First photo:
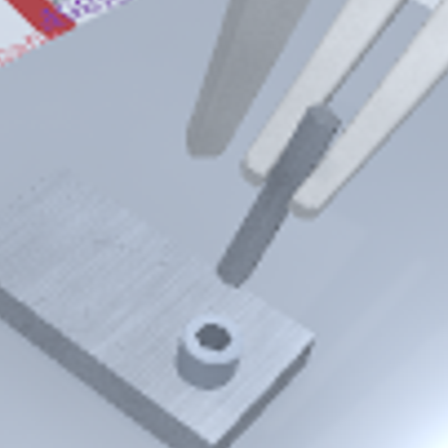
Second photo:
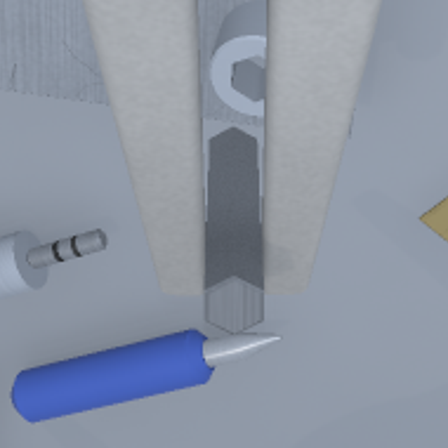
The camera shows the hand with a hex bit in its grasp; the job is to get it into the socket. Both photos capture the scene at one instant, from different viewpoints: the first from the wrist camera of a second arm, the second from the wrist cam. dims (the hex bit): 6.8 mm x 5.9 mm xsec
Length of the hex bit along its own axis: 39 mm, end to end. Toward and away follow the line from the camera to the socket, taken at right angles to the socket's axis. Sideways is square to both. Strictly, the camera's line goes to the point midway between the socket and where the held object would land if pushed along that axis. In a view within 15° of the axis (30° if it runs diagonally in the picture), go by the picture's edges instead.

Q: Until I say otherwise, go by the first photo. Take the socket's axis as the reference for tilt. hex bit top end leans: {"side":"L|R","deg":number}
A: {"side":"R","deg":13}

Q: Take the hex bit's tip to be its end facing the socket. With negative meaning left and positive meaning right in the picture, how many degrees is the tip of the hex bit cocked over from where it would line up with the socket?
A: -13°
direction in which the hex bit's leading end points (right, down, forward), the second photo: [-0.02, -0.44, 0.90]

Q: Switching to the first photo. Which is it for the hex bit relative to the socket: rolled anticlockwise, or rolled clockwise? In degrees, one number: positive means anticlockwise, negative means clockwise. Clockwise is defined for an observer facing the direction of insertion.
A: 5

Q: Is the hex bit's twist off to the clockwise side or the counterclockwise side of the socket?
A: counterclockwise
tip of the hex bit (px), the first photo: [230, 276]
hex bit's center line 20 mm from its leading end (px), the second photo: [233, 221]
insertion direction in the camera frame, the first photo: [0.00, 0.75, 0.66]

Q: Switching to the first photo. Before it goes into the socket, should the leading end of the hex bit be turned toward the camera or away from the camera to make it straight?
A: away
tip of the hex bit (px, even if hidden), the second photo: [233, 150]
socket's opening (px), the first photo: [213, 337]
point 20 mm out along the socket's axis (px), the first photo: [231, 271]
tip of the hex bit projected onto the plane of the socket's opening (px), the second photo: [253, 71]
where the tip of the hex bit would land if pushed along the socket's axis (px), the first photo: [214, 332]
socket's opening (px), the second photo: [256, 78]
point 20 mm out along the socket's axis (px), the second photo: [233, 172]

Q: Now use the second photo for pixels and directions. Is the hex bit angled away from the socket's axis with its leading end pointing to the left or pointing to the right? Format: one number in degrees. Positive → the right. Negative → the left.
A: -6

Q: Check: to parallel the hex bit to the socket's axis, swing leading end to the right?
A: yes
